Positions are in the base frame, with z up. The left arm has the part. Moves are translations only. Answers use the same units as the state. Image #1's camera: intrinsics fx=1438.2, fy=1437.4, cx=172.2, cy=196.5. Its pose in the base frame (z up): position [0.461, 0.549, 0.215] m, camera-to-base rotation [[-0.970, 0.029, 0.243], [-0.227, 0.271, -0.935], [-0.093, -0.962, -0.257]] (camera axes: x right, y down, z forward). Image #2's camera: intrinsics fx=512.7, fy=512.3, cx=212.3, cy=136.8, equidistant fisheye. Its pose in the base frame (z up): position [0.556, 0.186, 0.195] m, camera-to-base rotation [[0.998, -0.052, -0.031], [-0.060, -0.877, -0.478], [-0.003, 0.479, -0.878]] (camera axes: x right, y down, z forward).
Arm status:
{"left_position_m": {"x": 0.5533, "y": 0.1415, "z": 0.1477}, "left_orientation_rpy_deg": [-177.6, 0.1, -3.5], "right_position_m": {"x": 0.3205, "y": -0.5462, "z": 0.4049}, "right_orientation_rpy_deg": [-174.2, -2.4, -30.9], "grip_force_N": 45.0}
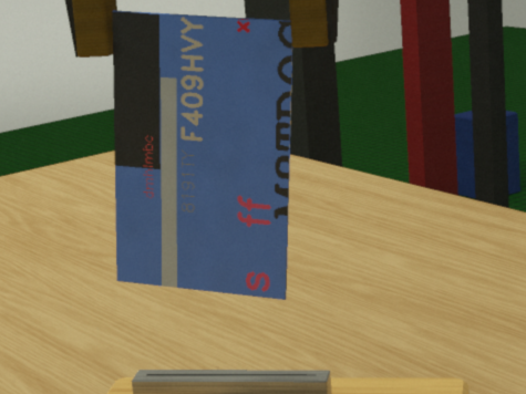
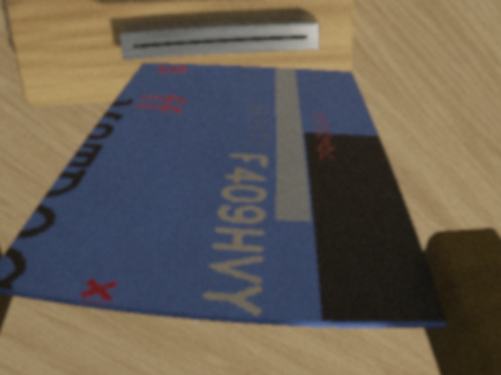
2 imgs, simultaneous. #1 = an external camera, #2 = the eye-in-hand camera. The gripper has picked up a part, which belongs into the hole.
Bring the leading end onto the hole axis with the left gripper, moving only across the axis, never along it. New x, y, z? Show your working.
Now at {"x": 0.5533, "y": 0.1415, "z": 0.1477}
Move by {"x": -0.0066, "y": -0.0018, "z": 0.0000}
x: 0.5533 - 0.0066 = 0.5467
y: 0.1415 - 0.0018 = 0.1397
z: 0.1477 + 0.0000 = 0.1477
Answer: {"x": 0.5467, "y": 0.1397, "z": 0.1477}
